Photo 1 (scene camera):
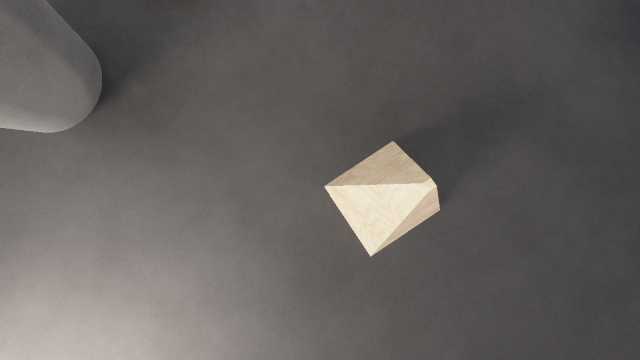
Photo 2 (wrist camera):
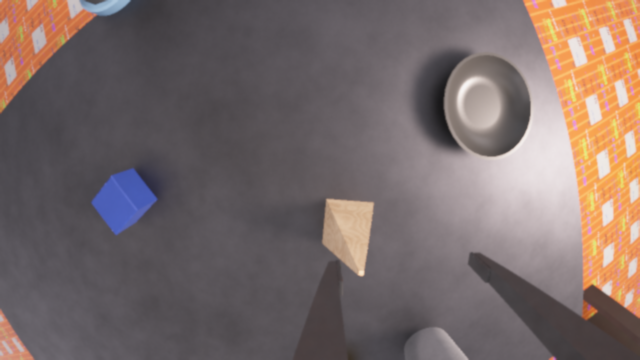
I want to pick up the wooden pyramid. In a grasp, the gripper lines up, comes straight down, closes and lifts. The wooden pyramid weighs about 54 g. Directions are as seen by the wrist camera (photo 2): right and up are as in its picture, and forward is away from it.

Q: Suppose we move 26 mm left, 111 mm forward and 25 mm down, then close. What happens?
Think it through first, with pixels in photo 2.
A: Open fingertips: (297, 258) and (371, 257)
Their height above the table: 87 mm
Way in: clear.
The fingers overlap it by 21 mm from their tips.
Width at the pads: 13 mm
Once gripped, the pads press on it about 10° from head-on.
Weight: about 54 g
Center of mass: (350, 233), 3 mm horizontally from the middle of where it's gripped
The pads can hold that.
Answer: It's held firmly, and lifts cleanly.

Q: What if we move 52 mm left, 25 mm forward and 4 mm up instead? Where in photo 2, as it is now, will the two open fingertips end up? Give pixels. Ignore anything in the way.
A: (232, 242) and (347, 242)

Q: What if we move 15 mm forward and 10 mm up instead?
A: (338, 235) and (456, 230)

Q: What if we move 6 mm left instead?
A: (324, 266) and (455, 259)
